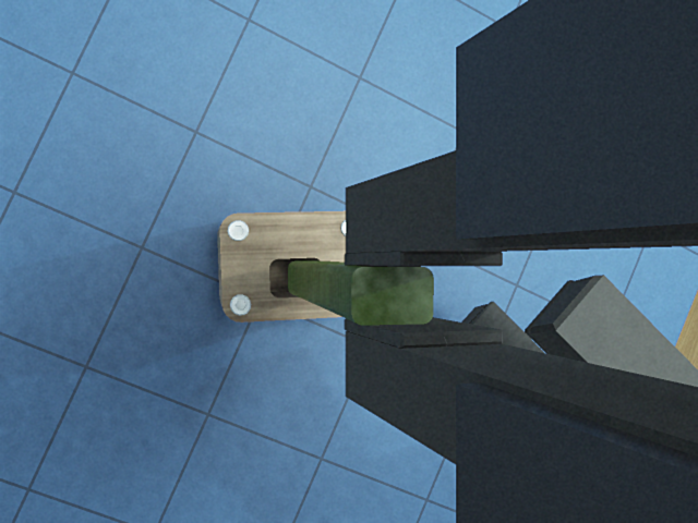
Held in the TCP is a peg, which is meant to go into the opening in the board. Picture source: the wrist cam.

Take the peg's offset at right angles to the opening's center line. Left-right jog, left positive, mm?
4.0 mm
